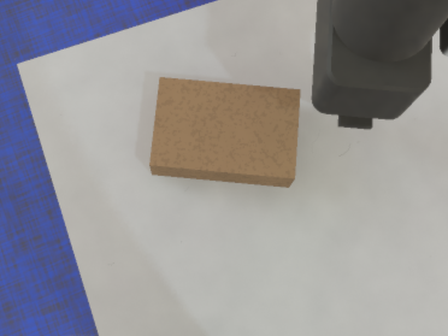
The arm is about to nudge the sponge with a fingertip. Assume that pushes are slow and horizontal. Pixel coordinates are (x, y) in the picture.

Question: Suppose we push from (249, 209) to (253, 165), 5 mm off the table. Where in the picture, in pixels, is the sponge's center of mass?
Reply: (224, 132)

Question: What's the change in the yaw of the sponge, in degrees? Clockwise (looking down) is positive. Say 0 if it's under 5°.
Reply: -17
